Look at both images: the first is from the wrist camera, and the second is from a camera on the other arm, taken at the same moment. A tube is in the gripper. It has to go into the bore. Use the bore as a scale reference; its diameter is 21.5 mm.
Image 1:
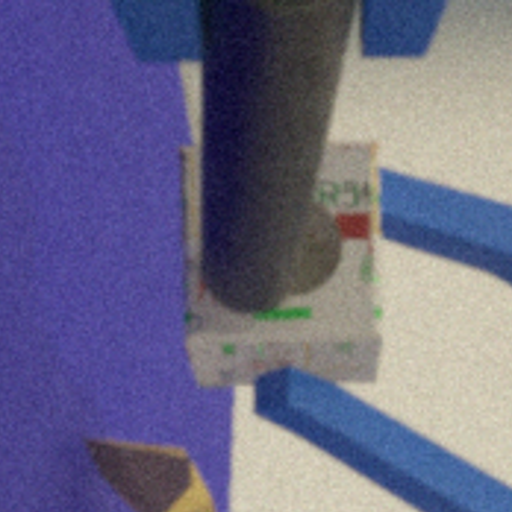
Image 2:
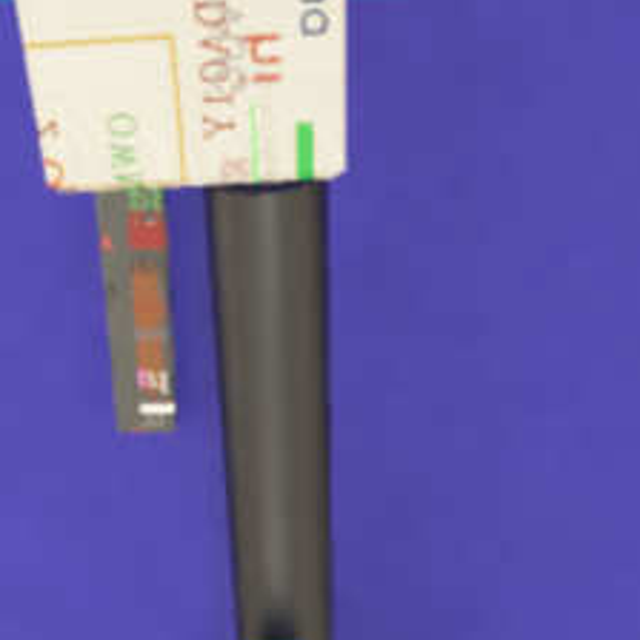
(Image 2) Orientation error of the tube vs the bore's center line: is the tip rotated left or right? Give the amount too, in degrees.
0 degrees
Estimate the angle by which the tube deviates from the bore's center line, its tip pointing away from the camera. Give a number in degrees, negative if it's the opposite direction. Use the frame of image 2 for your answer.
5
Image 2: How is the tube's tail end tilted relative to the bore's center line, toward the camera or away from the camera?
Toward
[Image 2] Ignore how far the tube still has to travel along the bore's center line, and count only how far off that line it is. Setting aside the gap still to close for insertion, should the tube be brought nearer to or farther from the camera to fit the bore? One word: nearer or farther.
nearer
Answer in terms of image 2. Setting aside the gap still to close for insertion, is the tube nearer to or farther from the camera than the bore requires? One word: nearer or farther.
farther
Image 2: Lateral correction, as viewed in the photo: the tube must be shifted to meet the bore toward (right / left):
Left
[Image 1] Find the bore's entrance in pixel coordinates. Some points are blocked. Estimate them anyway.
(291, 245)
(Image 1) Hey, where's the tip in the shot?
(249, 264)
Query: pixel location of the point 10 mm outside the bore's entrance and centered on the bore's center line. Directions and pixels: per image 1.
(290, 226)
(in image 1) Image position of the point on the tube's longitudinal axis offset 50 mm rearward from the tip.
(261, 153)
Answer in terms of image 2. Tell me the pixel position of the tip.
(264, 172)
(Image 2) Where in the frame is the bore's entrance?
(211, 135)
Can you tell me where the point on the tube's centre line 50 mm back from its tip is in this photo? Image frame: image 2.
(276, 443)
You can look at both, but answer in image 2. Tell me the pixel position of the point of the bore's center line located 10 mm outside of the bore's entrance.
(216, 198)
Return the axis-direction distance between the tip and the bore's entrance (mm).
9.9 mm
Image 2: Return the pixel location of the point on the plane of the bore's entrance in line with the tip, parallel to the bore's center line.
(262, 109)
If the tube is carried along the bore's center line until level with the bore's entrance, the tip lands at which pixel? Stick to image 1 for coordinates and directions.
(251, 281)
